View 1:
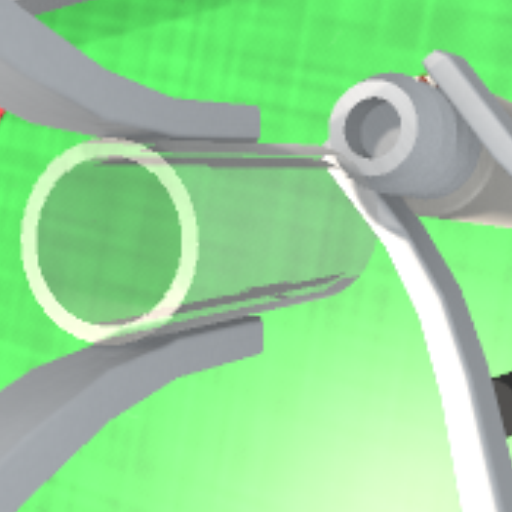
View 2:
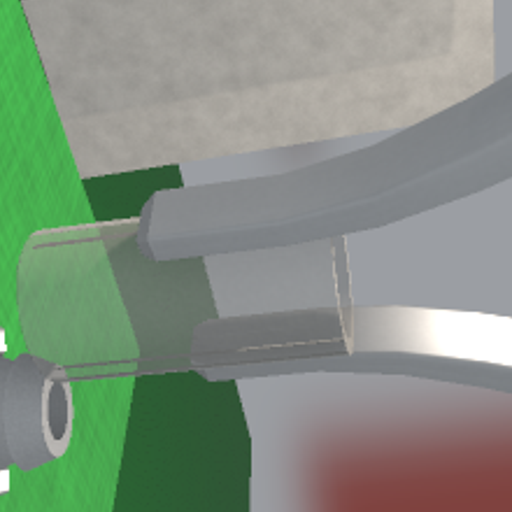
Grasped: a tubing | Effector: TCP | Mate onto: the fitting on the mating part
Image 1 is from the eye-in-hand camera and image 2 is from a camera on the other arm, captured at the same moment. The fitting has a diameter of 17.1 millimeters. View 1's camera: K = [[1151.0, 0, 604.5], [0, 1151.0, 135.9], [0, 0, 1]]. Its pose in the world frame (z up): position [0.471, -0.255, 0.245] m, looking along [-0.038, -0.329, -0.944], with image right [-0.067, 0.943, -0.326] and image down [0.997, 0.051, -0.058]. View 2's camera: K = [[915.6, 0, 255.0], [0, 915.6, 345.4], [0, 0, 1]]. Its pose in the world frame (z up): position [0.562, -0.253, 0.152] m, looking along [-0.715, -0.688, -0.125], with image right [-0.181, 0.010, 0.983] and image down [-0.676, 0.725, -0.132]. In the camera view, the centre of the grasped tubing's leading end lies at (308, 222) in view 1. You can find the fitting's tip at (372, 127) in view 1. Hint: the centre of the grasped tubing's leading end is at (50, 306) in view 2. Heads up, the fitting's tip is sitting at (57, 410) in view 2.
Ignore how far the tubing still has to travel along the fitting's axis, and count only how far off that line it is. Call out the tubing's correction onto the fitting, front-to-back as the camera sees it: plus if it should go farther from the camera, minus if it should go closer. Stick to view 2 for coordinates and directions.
+4.9 mm
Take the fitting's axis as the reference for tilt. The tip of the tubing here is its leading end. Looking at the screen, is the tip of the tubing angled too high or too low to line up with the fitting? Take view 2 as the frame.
Too low
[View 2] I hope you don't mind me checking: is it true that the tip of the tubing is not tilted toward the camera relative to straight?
Yes
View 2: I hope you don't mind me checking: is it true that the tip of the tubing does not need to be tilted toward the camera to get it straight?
No
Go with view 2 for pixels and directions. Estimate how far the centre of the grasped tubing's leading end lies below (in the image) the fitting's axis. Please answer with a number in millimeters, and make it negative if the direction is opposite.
-14.7
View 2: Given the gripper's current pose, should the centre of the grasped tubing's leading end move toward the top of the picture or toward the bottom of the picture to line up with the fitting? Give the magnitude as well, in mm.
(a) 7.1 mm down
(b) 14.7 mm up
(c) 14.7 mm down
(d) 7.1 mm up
c
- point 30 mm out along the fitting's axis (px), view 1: (253, 93)
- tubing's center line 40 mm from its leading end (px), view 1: (113, 240)
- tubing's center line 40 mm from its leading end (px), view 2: (336, 274)
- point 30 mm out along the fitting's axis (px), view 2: (264, 405)
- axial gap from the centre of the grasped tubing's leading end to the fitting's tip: 1.2 mm
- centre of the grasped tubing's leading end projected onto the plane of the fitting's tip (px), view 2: (42, 307)
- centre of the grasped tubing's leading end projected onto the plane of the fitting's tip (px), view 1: (312, 222)
